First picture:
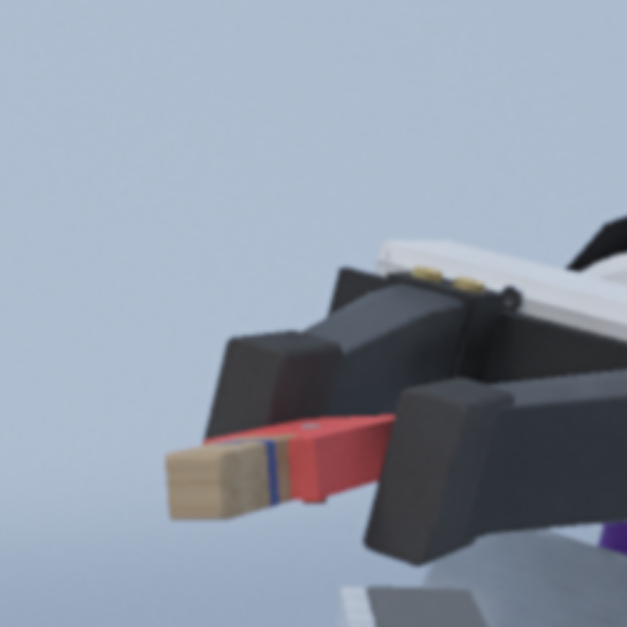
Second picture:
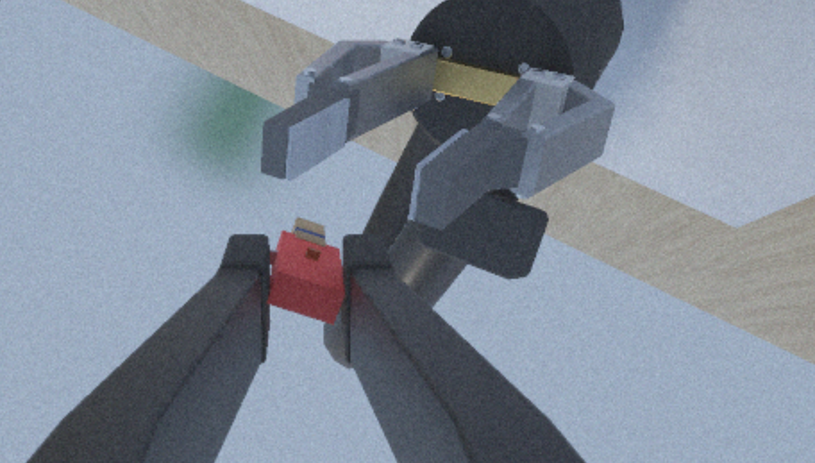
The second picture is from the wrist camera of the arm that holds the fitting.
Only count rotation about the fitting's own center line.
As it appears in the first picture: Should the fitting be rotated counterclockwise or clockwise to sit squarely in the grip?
Clockwise
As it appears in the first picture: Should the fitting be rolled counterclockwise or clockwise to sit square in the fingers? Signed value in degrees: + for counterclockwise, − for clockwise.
-18.9
